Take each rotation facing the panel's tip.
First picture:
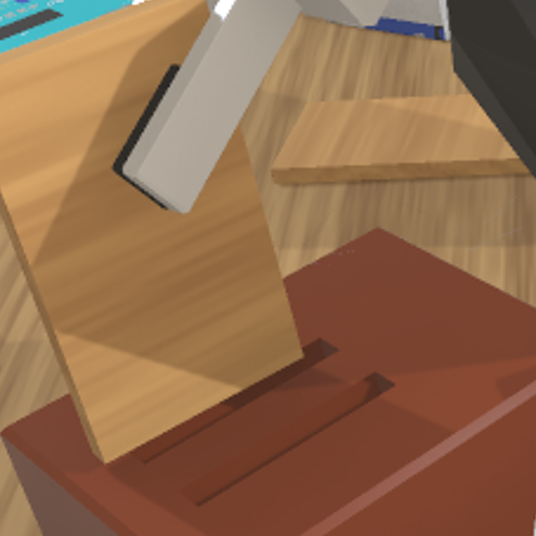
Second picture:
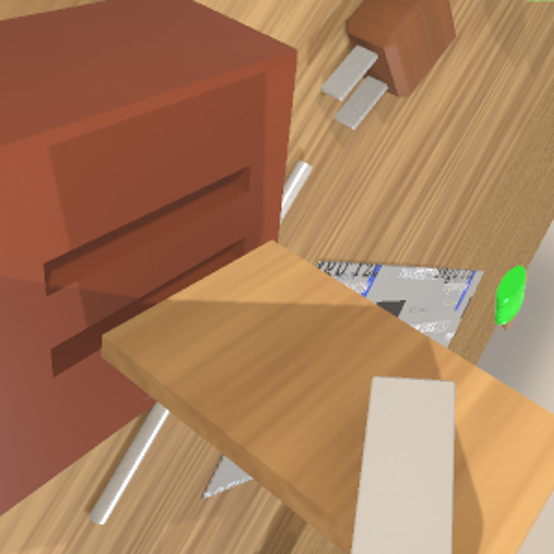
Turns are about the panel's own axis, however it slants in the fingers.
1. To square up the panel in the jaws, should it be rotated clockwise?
Yes
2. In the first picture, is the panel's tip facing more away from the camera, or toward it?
Away
